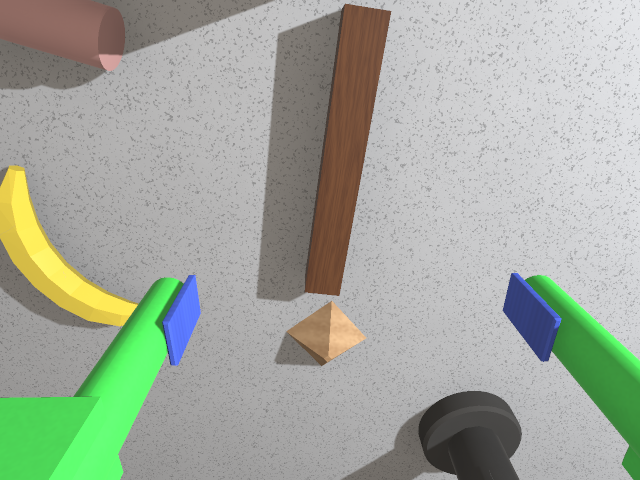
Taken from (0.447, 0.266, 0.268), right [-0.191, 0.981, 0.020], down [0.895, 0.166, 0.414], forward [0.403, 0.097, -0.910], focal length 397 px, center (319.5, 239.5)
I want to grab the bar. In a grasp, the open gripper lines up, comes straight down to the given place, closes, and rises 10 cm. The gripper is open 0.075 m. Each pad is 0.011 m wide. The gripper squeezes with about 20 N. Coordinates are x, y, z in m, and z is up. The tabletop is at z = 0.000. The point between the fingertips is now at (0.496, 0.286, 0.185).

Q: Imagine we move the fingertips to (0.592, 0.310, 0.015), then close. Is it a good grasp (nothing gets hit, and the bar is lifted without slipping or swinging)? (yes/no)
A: yes
